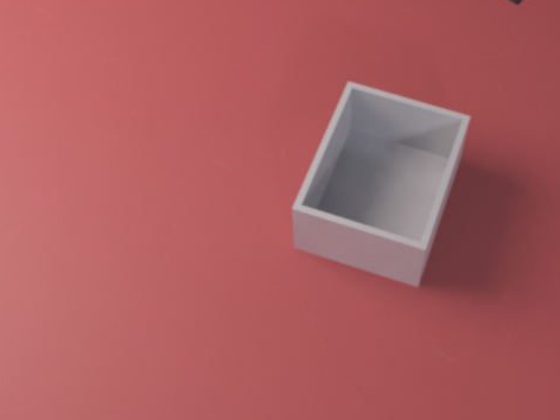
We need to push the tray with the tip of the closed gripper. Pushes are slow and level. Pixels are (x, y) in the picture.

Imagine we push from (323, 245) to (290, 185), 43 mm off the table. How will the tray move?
It slides, and turns clockwise by about 20° (seen from above).
